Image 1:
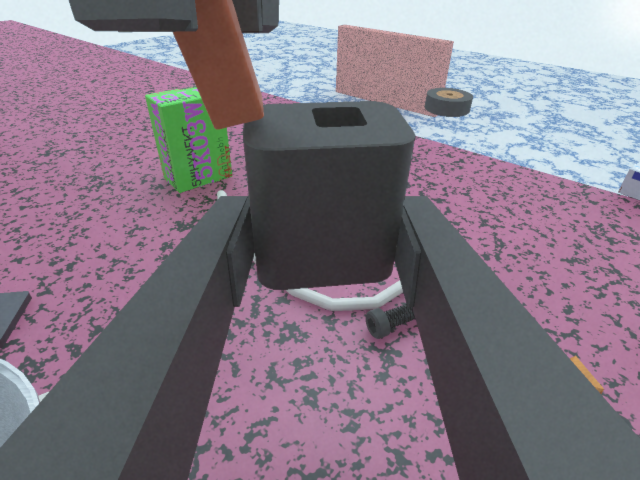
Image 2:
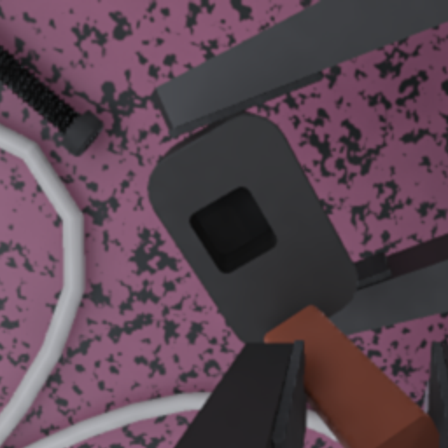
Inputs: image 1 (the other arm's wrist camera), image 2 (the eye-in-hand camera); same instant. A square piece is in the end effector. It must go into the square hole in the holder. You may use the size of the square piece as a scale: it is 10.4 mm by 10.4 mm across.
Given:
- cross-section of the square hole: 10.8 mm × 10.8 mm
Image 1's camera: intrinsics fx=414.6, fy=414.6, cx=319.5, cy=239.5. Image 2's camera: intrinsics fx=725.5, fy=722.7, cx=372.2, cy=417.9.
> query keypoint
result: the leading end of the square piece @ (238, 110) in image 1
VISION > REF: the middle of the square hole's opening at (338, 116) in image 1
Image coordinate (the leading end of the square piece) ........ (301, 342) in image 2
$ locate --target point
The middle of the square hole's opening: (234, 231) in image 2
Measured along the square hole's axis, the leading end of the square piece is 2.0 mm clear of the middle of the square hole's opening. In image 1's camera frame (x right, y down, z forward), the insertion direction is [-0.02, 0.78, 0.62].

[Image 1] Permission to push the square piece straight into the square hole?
Not yet. Tilt the square piece's tail end 12.1° to the right and 9.9° further from the camera, pivoting on its leading end. Move the square piece 21.1 mm to the right and 1.4 mm further from the camera. Then guide it straight in.
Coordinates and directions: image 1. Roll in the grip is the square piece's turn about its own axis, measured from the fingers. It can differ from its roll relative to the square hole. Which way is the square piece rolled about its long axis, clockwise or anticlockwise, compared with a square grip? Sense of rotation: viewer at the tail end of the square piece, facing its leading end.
anticlockwise
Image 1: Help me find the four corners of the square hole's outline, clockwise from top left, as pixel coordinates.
(310, 108), (358, 106), (368, 125), (316, 127)
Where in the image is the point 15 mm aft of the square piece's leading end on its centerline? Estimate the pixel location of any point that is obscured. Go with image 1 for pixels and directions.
(211, 38)
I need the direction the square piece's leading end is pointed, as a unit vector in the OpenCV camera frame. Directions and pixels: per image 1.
[0.18, 0.64, 0.74]
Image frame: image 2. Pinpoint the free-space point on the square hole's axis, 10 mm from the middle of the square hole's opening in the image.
(236, 242)
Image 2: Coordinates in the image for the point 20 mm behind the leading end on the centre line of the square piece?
(349, 395)
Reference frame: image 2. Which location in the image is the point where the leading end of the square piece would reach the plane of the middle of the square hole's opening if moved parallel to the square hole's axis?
(300, 339)
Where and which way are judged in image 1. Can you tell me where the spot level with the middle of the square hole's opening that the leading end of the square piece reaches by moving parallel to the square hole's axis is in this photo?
(239, 120)
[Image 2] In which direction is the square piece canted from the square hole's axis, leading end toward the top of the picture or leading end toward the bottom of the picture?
up
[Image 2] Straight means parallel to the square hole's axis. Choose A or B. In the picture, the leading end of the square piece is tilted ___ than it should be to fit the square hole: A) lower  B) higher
B
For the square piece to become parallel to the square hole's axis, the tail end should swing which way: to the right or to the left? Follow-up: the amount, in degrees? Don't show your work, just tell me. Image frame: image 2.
13.8° left
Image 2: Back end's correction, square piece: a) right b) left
b
